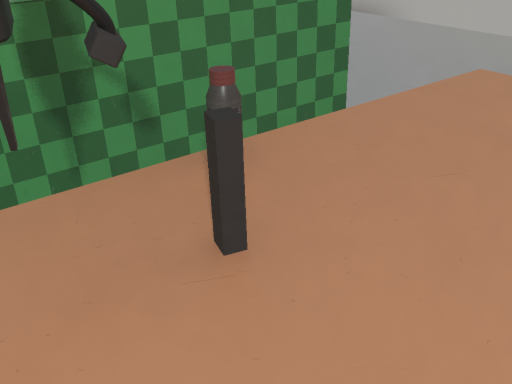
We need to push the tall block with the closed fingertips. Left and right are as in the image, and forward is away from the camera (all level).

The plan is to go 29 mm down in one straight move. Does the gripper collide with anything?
No.
